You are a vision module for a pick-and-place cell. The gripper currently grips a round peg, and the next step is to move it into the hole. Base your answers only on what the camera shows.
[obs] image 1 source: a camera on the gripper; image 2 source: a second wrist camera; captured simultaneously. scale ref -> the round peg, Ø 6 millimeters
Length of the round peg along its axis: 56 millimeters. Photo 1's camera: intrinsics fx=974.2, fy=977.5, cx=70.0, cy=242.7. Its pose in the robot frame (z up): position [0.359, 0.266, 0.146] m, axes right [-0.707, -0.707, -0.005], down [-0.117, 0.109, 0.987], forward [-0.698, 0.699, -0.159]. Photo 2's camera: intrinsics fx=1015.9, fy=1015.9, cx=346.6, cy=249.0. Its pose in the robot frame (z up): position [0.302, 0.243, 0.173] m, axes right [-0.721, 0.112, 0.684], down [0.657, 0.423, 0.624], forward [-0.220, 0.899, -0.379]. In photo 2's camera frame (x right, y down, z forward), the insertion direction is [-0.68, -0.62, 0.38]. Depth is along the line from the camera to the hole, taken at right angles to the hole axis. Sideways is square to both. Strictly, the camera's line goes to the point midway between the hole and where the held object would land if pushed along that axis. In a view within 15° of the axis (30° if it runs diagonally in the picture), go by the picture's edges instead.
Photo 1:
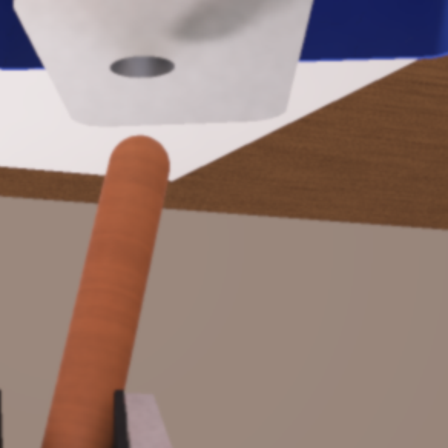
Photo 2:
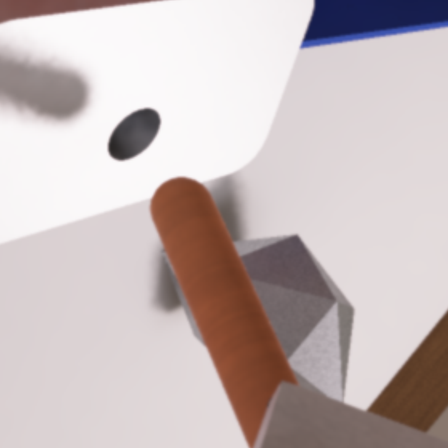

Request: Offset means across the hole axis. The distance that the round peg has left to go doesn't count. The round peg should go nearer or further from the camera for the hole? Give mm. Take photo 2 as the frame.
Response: Further, 2 mm.
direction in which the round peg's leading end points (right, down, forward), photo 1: [0.22, -0.90, 0.38]
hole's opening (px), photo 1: x=142, y=67
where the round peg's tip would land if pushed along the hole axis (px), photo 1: x=144, y=61
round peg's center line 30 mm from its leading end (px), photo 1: x=78, y=439
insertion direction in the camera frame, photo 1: [0.01, -0.99, 0.16]
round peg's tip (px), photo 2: x=171, y=183
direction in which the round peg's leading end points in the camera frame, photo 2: [-0.42, -0.79, 0.44]
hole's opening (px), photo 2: x=134, y=134
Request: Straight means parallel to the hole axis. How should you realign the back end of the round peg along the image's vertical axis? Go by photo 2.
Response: Tilt it up
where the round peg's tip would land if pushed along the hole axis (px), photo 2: x=121, y=135
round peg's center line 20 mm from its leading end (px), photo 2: x=249, y=359
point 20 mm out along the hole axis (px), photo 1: x=143, y=264
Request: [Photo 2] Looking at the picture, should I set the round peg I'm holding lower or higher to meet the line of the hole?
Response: higher
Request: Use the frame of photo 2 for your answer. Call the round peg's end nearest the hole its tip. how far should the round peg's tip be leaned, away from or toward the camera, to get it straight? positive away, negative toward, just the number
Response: -4.1°
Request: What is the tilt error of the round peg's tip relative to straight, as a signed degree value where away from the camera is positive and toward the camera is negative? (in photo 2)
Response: +4.1°
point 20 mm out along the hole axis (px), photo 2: x=264, y=259
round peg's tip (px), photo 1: x=145, y=139
